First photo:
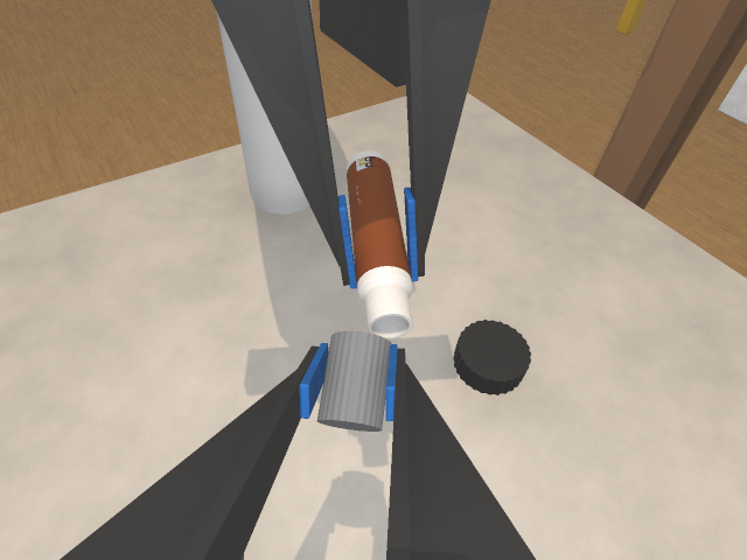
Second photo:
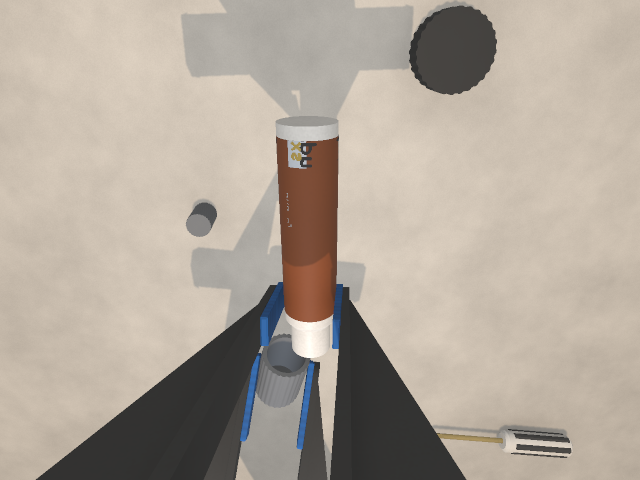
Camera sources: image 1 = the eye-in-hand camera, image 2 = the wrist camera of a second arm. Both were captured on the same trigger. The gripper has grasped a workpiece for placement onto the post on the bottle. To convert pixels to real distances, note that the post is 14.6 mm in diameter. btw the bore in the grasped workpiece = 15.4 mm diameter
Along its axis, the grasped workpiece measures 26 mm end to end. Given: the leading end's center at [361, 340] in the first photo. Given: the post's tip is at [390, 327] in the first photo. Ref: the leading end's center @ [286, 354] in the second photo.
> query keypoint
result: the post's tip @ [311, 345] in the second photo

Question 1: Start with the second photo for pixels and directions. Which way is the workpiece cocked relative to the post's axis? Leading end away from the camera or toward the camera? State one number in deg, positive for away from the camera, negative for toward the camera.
-19
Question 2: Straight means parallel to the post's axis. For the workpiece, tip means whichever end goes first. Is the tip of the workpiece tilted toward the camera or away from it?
toward
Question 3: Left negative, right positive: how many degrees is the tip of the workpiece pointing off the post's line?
11°
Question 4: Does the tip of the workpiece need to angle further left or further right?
Further left
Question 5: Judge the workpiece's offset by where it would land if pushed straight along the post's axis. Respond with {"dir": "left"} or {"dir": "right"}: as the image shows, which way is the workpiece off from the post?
{"dir": "left"}
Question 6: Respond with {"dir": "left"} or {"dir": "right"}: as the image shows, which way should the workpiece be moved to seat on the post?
{"dir": "right"}
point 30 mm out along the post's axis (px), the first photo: [402, 414]
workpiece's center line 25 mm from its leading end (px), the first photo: [349, 423]
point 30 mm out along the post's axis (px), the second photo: [312, 402]
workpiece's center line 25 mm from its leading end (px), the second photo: [277, 385]
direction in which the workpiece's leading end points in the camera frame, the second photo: [0.21, -0.71, -0.67]
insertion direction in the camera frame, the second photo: [0.00, -0.90, -0.43]
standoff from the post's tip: 4 mm
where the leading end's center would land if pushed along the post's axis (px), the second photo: [286, 345]
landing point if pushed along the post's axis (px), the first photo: [360, 329]
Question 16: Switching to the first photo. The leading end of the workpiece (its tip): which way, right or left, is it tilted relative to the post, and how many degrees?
Right, 14°
